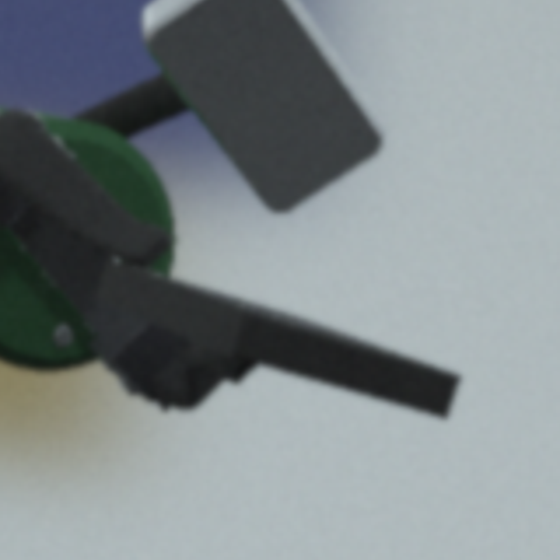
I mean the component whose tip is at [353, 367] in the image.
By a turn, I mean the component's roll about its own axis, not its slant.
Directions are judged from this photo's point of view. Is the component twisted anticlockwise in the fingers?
Yes

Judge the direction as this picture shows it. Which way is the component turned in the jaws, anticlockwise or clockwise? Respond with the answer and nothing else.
Anticlockwise

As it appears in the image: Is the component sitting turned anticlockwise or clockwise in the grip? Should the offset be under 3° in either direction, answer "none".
Anticlockwise

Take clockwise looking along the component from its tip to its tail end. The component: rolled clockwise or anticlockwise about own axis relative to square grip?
Anticlockwise
